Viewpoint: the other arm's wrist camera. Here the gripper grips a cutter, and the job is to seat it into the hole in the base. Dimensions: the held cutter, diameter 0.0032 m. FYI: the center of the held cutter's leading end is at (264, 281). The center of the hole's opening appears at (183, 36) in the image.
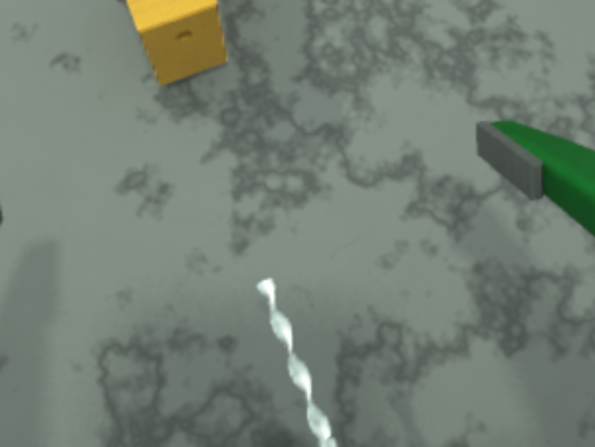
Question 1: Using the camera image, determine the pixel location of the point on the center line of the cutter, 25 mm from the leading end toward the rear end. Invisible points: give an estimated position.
(321, 429)
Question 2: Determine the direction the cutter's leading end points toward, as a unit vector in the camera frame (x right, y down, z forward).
[-0.38, -0.82, 0.42]
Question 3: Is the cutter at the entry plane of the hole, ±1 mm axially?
No
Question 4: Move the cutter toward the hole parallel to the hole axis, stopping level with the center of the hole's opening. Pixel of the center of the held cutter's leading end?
(168, 34)
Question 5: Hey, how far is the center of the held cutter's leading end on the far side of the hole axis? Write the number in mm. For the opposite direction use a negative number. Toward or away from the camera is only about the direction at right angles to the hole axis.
-3
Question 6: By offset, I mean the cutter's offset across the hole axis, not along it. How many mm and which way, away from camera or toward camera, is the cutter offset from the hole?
3 mm toward the camera.
